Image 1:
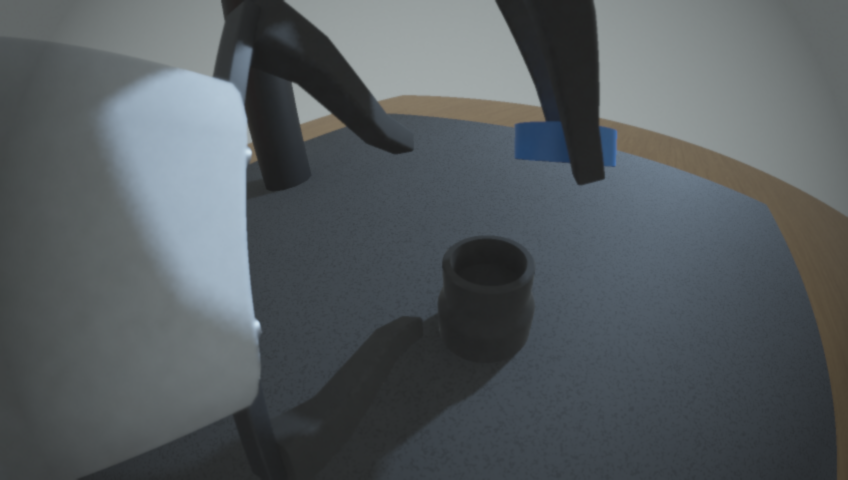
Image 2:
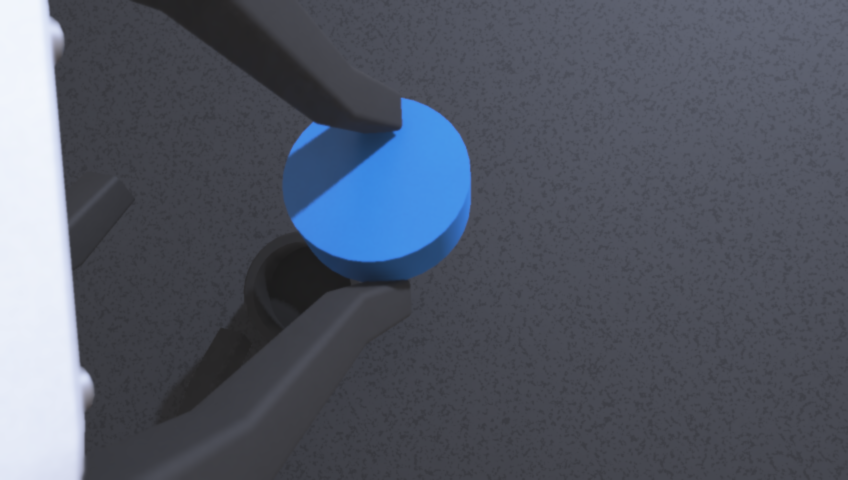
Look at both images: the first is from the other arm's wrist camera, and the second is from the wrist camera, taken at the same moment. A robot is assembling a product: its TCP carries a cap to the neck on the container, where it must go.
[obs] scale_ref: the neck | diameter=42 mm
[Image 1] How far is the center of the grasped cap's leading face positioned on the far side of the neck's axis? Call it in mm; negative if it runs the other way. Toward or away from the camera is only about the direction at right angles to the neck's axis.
30
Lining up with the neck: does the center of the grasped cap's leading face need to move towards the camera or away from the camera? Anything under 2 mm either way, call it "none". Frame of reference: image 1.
Towards
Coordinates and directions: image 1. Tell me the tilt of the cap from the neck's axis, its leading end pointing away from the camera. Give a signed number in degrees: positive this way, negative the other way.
-18
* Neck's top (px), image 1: (489, 260)
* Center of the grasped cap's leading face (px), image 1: (565, 161)
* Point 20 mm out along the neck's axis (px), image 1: (491, 221)
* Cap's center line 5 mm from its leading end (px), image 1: (565, 150)
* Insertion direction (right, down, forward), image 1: [0.07, 0.80, 0.59]
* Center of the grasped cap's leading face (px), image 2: (384, 202)
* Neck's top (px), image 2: (301, 291)
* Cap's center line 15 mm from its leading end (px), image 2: (375, 175)
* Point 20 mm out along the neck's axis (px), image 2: (282, 291)
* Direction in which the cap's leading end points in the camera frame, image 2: [0.07, 0.40, 0.91]
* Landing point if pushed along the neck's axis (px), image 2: (401, 220)
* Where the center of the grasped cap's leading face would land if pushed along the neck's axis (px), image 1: (554, 233)
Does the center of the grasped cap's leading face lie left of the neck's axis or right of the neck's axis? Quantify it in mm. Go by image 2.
Right, 34 mm
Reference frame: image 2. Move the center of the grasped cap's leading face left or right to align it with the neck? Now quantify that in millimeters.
Left, 34 mm
